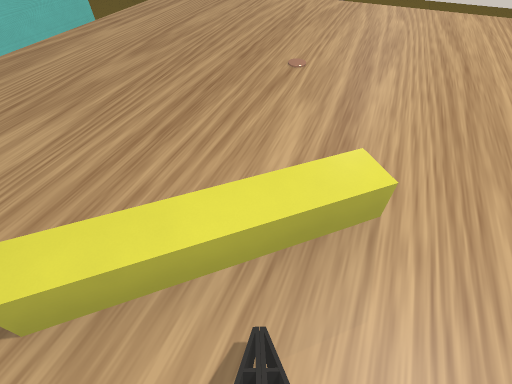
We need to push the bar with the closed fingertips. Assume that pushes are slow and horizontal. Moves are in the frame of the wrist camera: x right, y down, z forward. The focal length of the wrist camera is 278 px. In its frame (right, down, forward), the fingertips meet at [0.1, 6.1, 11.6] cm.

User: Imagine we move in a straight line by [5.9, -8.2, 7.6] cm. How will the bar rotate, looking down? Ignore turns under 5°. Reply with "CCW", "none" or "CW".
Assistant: CCW
